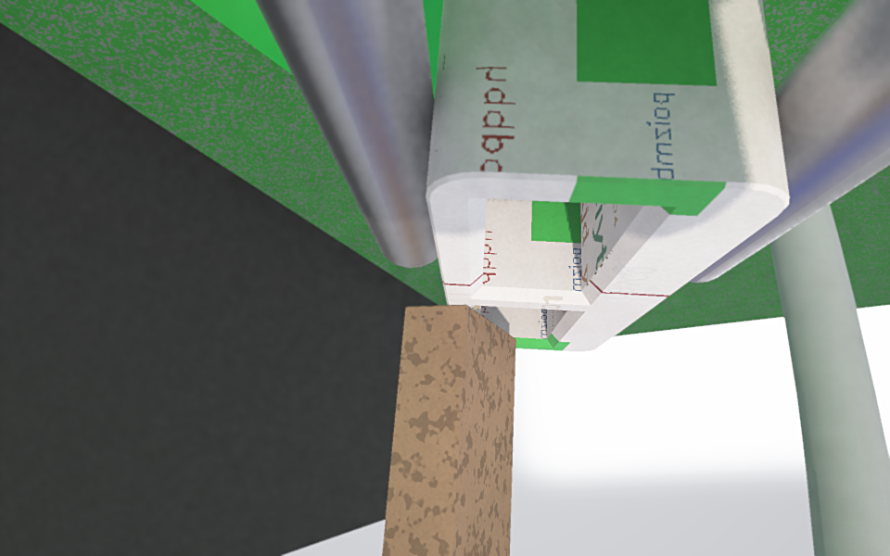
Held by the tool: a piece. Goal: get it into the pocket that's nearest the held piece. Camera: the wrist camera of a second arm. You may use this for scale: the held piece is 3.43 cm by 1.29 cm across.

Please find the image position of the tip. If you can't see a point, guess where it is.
[466, 324]
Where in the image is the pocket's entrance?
[518, 330]
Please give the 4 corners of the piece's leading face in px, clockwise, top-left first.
[405, 306], [466, 304], [516, 338], [466, 338]
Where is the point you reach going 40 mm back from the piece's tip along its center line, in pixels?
[455, 521]
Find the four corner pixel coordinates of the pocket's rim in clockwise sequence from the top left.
[481, 308], [573, 313], [546, 346], [479, 342]
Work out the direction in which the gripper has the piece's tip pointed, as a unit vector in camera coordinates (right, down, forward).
[0.07, -0.95, 0.30]
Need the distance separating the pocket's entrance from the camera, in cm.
12.4 cm
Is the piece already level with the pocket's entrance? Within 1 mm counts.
yes
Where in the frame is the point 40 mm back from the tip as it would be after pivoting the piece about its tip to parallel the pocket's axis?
[455, 521]
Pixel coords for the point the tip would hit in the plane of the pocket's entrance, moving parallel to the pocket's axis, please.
[467, 323]
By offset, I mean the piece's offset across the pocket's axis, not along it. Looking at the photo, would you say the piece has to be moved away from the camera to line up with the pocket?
Yes
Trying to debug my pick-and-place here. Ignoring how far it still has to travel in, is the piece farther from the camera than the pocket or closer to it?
Closer
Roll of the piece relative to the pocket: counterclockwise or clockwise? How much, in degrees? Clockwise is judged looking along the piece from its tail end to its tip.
counterclockwise, 20 deg
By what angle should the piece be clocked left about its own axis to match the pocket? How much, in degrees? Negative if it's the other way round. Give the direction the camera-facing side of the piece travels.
-20
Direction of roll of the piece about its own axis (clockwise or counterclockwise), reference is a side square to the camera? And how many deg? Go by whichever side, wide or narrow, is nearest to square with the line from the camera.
counterclockwise, 21 deg
